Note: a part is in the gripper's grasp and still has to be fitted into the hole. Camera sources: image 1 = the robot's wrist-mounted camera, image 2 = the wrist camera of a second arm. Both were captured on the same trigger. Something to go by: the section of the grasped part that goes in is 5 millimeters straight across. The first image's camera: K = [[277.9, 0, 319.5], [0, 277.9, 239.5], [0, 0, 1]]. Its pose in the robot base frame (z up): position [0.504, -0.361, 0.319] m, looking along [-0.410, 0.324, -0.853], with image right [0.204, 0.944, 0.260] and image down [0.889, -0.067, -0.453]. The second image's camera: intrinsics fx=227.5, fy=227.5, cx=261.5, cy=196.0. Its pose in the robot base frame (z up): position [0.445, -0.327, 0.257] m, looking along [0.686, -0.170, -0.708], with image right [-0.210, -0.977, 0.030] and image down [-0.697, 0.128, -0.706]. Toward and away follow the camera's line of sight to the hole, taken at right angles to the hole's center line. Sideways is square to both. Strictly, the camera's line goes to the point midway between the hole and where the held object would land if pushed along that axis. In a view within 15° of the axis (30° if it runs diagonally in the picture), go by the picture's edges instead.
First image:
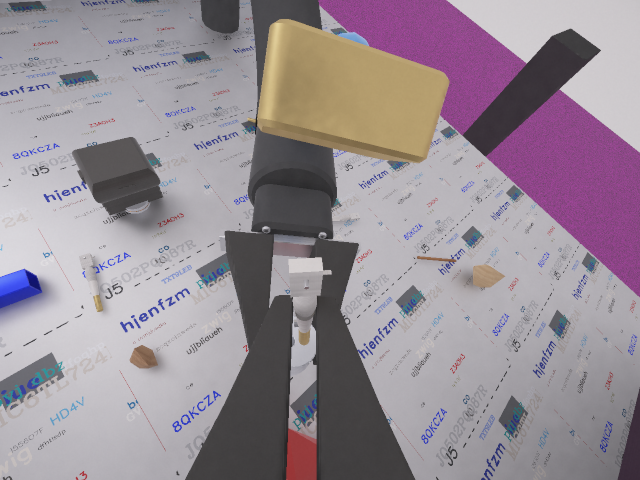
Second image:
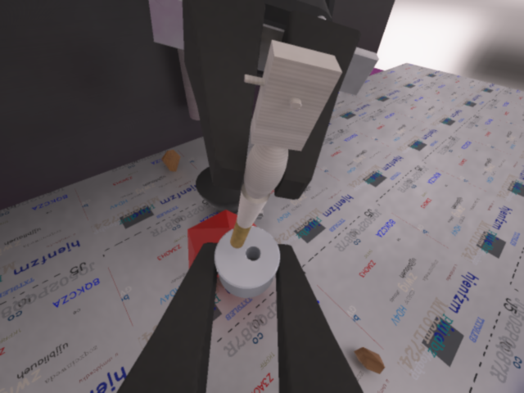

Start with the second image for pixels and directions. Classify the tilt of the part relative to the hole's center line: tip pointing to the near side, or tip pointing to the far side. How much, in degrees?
0 deg
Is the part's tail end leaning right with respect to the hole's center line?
Yes
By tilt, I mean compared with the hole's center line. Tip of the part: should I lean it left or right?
Right.
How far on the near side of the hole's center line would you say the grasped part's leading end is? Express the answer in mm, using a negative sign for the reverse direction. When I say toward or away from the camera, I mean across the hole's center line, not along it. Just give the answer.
-2
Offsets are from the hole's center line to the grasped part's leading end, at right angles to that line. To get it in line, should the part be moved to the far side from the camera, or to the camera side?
To the camera side, 2 mm.
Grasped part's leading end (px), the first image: (304, 340)
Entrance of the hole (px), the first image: (289, 341)
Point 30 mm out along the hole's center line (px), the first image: (299, 316)
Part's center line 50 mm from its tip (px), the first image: (305, 287)
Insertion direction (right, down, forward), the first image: [-0.22, 0.60, 0.77]
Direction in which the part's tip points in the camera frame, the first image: [-0.05, 0.61, 0.79]
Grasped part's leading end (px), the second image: (237, 242)
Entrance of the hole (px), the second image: (253, 253)
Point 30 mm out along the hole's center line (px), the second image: (257, 212)
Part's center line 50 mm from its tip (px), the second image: (277, 133)
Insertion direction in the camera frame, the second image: [-0.07, 0.57, 0.82]
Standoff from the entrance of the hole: 7 mm
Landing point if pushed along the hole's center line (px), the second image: (237, 249)
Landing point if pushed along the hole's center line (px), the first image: (301, 344)
